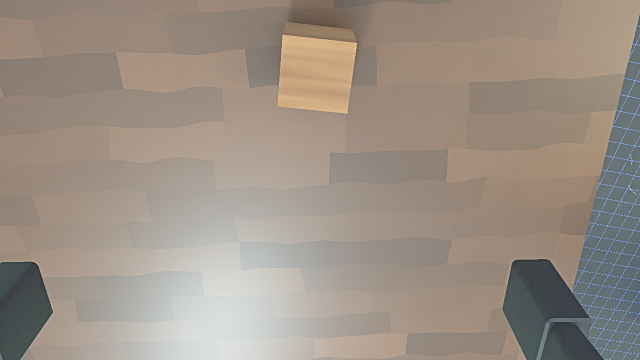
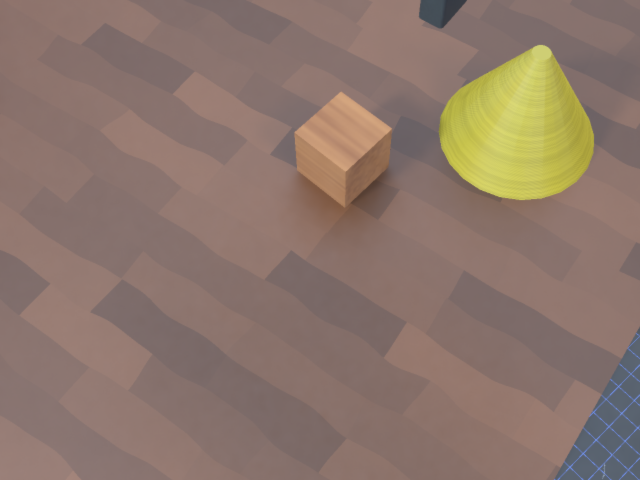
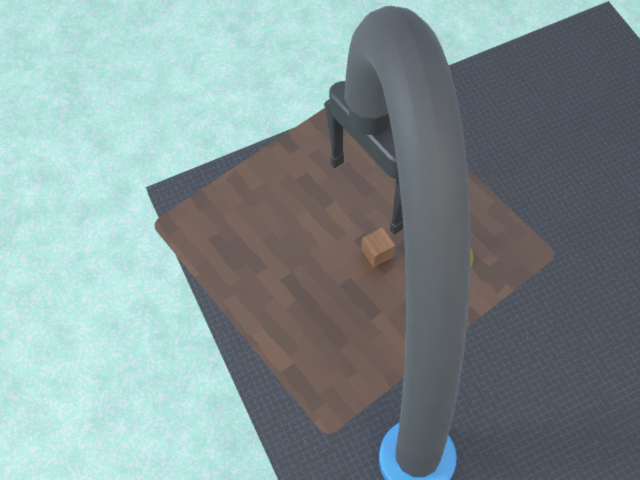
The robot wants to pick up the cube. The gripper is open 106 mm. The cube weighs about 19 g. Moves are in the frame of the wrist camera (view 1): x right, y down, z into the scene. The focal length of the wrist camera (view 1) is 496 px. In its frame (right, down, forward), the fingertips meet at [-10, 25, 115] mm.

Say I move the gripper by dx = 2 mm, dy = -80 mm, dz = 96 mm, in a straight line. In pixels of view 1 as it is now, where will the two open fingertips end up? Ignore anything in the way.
[175, 49] and [425, 48]

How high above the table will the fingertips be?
32 mm

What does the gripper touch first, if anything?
Nothing

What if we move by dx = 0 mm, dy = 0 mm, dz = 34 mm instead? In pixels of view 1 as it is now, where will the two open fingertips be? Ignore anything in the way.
[109, 263] and [463, 261]

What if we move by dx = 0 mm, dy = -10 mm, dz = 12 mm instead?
[72, 238] and [488, 236]

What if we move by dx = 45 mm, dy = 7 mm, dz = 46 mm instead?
[263, 279] and [592, 278]

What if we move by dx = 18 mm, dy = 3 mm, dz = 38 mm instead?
[172, 269] and [517, 268]

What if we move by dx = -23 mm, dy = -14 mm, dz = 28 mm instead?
[20, 219] and [389, 217]

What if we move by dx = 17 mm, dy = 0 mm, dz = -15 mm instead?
[89, 304] and [620, 302]

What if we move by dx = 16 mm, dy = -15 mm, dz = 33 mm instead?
[162, 213] and [519, 212]
